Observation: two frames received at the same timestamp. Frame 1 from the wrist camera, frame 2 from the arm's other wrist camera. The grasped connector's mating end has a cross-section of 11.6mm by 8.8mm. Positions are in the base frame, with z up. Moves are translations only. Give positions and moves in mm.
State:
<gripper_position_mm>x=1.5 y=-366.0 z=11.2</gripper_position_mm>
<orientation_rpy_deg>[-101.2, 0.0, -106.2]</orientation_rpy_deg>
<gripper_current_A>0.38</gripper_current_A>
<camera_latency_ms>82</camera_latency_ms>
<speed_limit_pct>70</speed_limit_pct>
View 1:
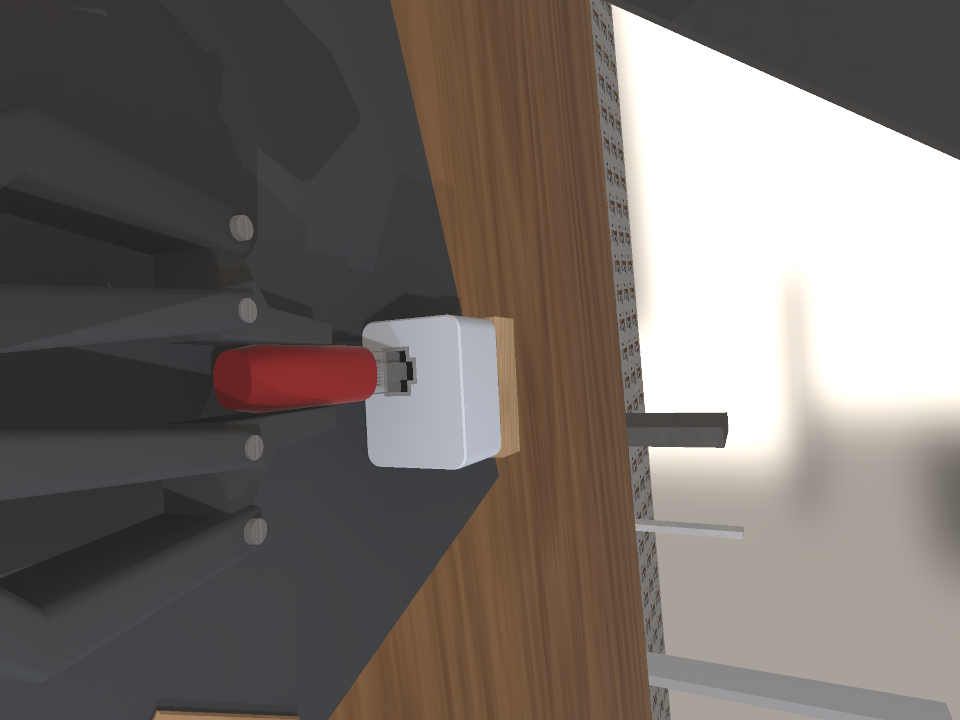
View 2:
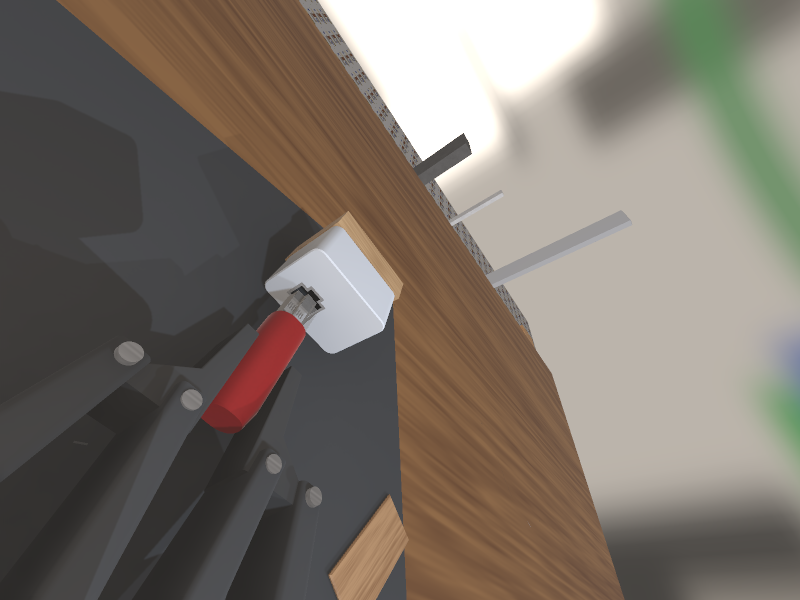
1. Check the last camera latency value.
82 ms
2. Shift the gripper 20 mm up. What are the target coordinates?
x=1.5 y=-366.0 z=31.2
